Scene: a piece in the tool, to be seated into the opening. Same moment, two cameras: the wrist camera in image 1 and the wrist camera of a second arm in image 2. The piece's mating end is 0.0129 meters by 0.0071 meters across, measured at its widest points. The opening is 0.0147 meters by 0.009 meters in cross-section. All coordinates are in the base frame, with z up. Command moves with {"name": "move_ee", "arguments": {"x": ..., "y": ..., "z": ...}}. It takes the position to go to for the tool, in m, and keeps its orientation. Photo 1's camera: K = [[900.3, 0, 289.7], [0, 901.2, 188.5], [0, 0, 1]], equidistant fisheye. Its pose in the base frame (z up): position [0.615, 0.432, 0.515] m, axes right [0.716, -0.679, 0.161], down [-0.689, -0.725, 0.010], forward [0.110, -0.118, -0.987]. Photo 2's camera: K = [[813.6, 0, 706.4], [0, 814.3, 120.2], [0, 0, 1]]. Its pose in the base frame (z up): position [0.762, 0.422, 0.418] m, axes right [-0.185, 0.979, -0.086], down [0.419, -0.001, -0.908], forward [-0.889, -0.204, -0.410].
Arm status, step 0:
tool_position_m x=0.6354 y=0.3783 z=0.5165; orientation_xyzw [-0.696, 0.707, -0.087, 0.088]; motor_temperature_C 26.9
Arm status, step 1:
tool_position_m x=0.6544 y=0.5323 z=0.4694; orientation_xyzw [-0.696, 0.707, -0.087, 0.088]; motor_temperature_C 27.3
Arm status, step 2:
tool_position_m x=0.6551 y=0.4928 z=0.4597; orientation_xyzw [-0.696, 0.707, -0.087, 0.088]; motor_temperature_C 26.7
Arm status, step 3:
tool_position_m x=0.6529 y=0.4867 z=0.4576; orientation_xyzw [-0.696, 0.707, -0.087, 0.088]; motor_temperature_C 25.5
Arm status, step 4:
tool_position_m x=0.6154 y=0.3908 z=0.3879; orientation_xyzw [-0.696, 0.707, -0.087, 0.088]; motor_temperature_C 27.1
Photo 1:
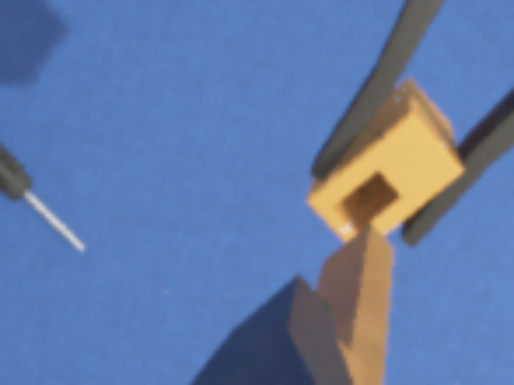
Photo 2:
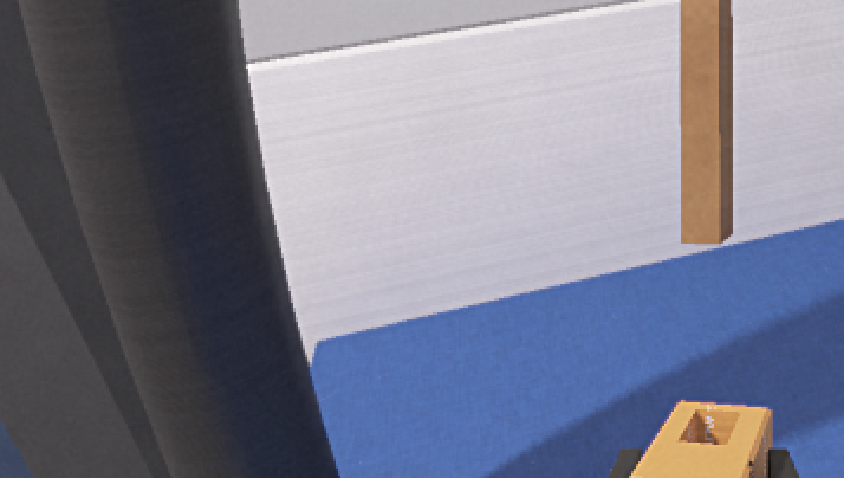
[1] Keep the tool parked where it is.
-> {"name": "move_ee", "arguments": {"x": 0.6154, "y": 0.3908, "z": 0.3879}}
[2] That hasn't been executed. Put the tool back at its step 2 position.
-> {"name": "move_ee", "arguments": {"x": 0.6551, "y": 0.4928, "z": 0.4597}}
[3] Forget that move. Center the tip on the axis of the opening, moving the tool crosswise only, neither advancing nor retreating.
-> {"name": "move_ee", "arguments": {"x": 0.6161, "y": 0.3911, "z": 0.3882}}
